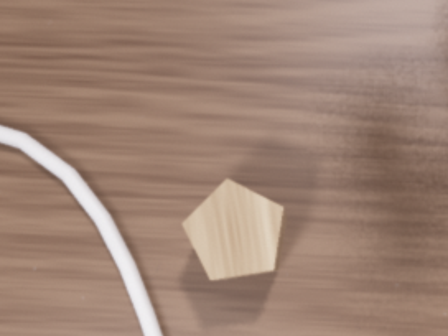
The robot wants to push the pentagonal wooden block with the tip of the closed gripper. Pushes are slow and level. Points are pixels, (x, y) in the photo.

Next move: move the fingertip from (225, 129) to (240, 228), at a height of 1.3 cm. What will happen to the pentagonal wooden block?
It slides along with almost no turn.
